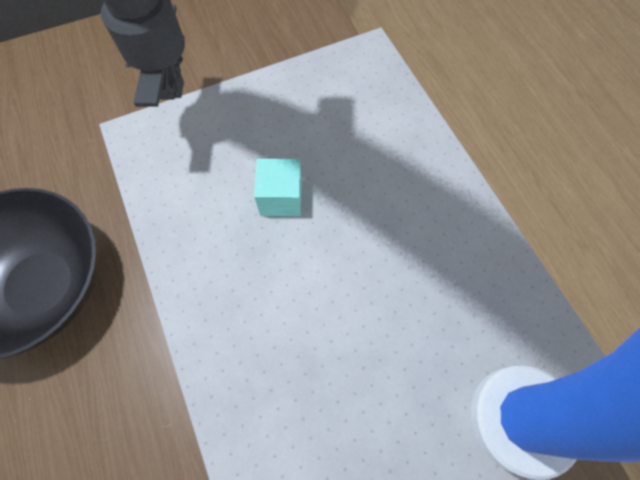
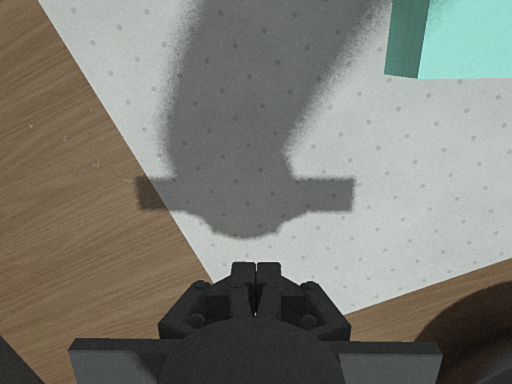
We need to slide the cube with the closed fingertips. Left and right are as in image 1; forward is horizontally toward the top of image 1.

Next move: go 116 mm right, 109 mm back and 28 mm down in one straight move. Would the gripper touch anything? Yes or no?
Yes
